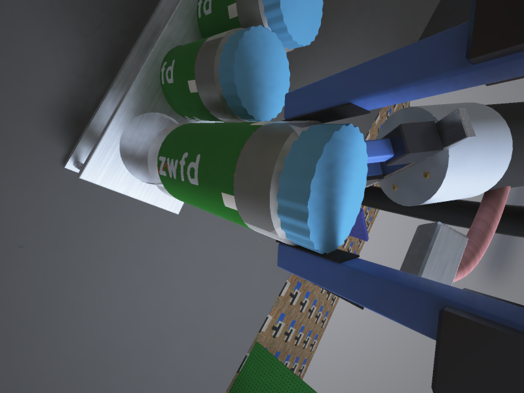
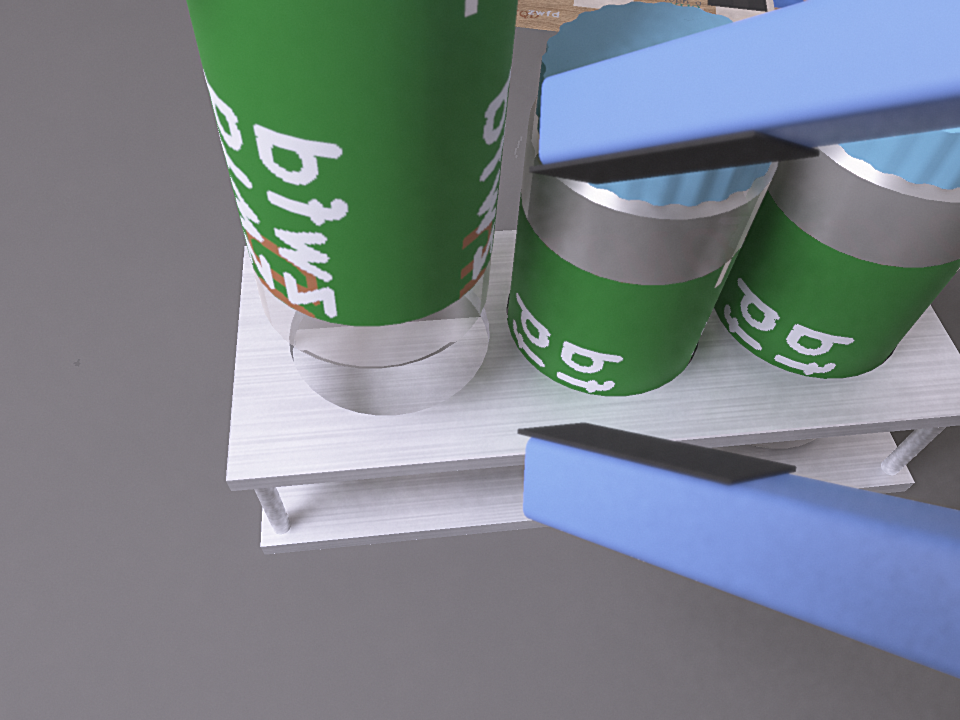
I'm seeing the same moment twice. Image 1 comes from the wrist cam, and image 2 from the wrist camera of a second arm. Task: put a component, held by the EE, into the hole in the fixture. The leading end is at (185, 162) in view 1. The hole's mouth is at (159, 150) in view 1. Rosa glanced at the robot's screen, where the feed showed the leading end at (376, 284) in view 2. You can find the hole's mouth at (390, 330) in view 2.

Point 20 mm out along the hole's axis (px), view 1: (172, 153)
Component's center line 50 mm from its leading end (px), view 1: (231, 171)
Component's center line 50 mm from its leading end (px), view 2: (362, 88)
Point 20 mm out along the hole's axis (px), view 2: (385, 279)
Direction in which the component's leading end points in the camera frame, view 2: [-0.06, 0.61, 0.79]
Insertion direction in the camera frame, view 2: [-0.04, 0.58, 0.82]
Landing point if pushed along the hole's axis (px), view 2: (383, 353)
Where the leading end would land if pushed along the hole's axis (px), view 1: (166, 157)

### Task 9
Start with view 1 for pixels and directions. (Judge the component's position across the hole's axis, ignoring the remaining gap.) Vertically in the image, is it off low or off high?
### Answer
Low

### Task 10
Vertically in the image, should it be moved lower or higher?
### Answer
Higher

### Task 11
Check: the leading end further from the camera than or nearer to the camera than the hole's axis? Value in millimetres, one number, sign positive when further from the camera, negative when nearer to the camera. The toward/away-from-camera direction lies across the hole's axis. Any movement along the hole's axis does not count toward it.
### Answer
+6.4

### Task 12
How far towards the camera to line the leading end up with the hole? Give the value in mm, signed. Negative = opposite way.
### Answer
+6.4

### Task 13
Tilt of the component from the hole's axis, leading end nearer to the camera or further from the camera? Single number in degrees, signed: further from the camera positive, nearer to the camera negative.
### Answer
+2

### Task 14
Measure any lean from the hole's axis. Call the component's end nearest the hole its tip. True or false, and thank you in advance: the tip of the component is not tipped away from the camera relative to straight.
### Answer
False

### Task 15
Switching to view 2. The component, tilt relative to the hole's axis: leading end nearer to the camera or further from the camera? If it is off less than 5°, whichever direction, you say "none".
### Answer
none

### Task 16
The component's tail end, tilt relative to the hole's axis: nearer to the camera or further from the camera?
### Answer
Further

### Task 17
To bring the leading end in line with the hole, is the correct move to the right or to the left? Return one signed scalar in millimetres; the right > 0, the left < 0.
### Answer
+2.3

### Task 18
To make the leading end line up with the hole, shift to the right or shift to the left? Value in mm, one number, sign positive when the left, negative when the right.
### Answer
-2.3
